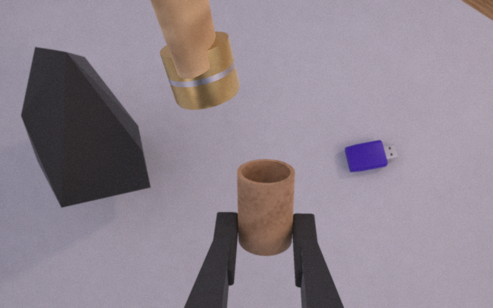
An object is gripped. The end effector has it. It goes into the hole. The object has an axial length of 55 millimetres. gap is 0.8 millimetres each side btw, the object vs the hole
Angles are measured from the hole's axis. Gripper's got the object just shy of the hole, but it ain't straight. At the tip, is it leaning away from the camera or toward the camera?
Away
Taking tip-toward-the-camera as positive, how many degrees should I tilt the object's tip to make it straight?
8 degrees
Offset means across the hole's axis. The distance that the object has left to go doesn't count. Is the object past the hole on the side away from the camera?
No
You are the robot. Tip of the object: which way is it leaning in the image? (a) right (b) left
a
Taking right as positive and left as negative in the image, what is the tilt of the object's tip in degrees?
11°
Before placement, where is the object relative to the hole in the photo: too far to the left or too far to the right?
It's too far to the left.
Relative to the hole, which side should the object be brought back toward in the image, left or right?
Right
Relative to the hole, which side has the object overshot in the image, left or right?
Left
